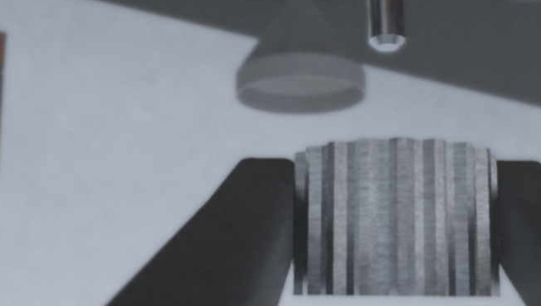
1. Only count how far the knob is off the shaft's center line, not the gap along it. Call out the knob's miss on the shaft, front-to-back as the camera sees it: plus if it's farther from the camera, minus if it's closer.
-6 mm
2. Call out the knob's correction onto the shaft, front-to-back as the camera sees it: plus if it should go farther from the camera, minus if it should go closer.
+6 mm
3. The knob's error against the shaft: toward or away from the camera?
Toward
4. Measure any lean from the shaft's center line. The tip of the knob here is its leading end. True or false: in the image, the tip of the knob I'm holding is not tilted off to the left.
True
